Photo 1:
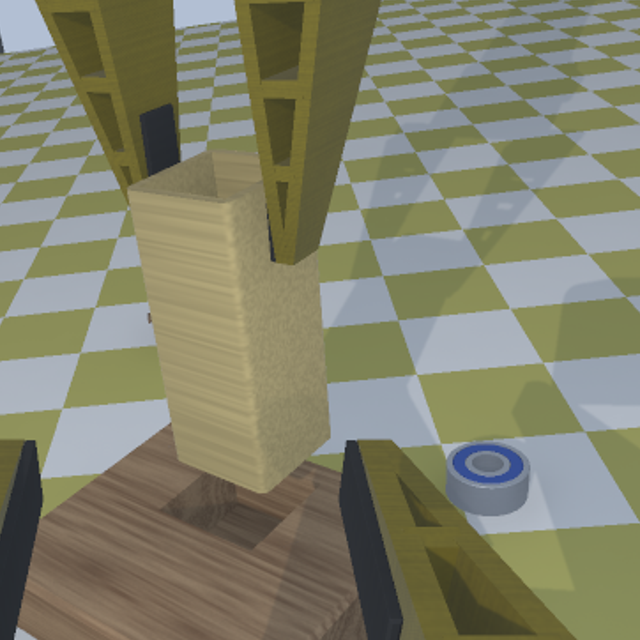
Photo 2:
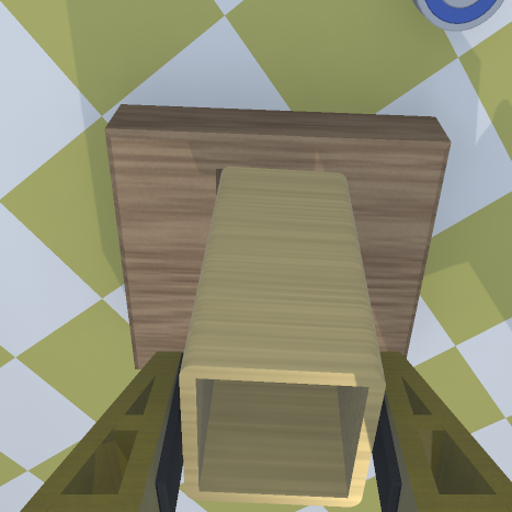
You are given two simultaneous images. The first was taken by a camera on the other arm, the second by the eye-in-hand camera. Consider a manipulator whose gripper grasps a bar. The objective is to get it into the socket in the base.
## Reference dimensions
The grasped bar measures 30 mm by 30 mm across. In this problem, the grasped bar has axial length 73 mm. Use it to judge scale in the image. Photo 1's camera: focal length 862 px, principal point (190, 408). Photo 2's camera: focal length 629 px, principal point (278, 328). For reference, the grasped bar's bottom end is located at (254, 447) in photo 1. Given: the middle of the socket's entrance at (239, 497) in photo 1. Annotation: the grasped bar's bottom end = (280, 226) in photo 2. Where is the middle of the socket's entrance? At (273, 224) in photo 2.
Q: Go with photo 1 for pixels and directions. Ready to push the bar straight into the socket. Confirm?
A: No. Move the bar 5.5 mm left and 3.6 mm toward the camera. Then slide it straight in.

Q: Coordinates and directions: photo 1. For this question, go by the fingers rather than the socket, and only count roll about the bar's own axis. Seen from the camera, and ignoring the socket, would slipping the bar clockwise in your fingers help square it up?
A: No

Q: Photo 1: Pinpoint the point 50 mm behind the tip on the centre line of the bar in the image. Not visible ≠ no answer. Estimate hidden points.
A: (230, 271)

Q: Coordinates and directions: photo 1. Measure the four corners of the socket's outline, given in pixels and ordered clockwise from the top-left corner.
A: (159, 510), (230, 451), (320, 484), (250, 551)

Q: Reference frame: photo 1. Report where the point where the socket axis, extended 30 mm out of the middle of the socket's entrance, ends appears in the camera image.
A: (226, 402)

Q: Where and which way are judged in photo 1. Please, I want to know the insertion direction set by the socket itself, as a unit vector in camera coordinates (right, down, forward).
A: [0.14, 0.84, 0.52]

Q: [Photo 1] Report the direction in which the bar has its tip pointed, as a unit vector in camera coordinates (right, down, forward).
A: [0.15, 0.84, 0.52]

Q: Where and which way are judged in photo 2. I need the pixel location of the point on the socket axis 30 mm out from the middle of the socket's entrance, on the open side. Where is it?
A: (272, 284)

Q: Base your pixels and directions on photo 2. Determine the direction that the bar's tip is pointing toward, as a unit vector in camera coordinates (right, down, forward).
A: [0.01, -0.60, 0.80]

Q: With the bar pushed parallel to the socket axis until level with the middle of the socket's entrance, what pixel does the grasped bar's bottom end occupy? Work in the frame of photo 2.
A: (280, 203)

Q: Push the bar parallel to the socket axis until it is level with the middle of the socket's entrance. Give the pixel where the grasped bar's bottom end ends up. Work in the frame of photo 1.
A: (259, 486)

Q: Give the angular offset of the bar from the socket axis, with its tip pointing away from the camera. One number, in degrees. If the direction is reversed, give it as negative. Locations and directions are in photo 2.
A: 0
